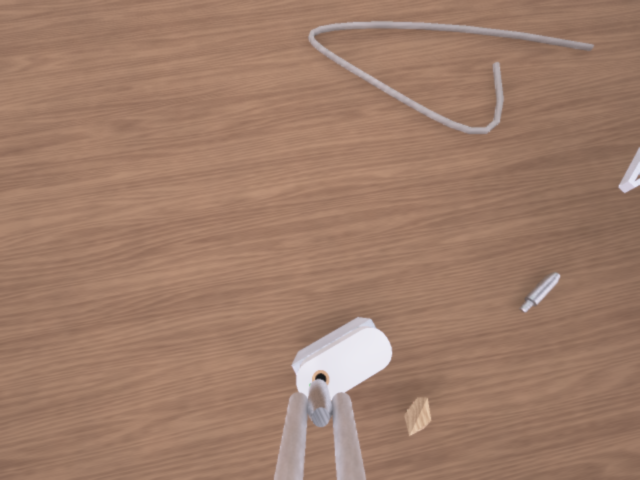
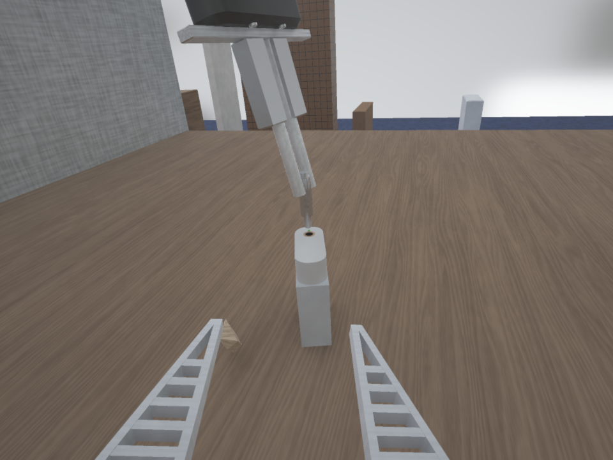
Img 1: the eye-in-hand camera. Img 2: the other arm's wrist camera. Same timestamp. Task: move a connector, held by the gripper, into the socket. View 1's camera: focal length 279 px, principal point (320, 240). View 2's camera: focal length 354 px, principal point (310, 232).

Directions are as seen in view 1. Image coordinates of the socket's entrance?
(320, 379)

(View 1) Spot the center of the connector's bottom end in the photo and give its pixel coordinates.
(318, 384)

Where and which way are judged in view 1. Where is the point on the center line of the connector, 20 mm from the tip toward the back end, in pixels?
(319, 396)

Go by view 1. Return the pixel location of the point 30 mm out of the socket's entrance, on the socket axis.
(321, 395)

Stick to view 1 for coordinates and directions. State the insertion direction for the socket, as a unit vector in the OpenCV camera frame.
[-0.01, 0.25, 0.97]

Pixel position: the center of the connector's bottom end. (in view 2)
(308, 227)

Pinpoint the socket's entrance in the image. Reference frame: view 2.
(309, 234)

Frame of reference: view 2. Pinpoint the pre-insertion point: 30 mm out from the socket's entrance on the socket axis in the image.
(306, 198)

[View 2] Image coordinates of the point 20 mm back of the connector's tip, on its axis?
(306, 204)

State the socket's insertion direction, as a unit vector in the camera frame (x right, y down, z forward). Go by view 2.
[0.06, 0.88, 0.46]

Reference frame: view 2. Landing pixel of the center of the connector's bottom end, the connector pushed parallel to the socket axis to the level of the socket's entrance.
(308, 233)

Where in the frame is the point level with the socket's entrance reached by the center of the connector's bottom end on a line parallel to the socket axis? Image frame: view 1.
(318, 382)

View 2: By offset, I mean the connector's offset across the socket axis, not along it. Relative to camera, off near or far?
Far
